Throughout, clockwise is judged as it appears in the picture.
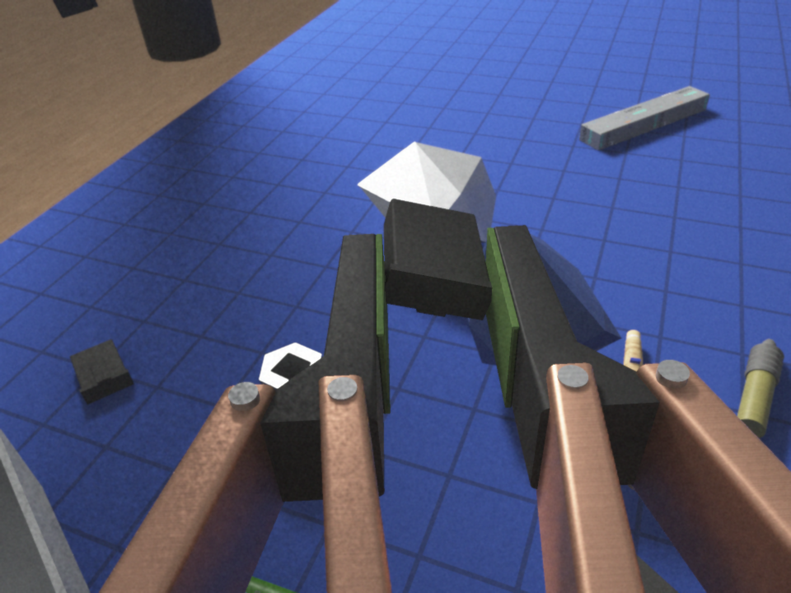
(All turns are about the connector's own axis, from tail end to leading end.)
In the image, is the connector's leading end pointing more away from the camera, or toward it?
away
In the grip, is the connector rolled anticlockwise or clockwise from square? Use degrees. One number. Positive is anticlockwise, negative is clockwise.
-16.9
